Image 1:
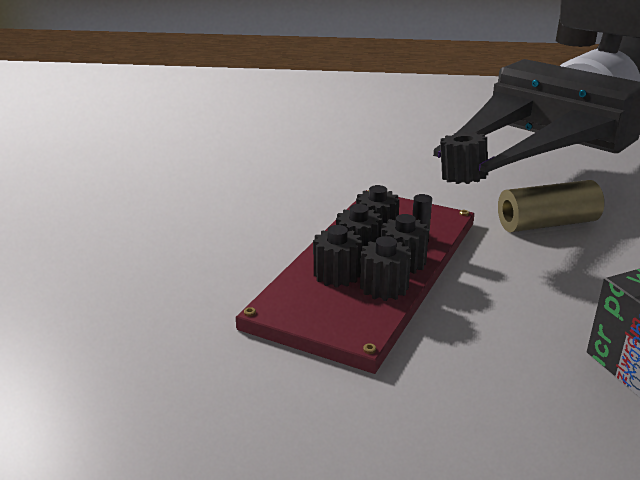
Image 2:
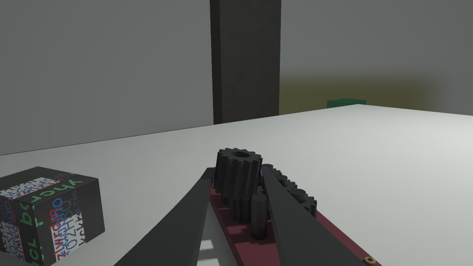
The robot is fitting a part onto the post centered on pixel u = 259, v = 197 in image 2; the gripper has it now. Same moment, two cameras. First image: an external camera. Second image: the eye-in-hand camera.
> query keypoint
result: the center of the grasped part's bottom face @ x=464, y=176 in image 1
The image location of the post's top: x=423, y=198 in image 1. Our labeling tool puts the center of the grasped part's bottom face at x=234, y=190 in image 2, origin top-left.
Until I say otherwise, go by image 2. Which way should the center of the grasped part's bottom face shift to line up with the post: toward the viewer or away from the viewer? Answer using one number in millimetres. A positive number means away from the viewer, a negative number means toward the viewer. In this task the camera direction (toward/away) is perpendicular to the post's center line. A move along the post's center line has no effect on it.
18
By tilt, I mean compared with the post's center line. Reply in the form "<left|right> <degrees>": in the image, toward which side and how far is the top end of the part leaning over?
right 9
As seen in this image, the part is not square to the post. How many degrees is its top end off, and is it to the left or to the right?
9 degrees, to the right
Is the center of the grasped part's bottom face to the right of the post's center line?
no
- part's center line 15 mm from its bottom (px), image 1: x=463, y=151
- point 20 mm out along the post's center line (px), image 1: x=425, y=167
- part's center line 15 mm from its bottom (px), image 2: x=238, y=166
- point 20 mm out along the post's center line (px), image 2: x=259, y=169
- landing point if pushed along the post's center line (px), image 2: x=235, y=210
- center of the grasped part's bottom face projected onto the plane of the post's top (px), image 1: x=462, y=196
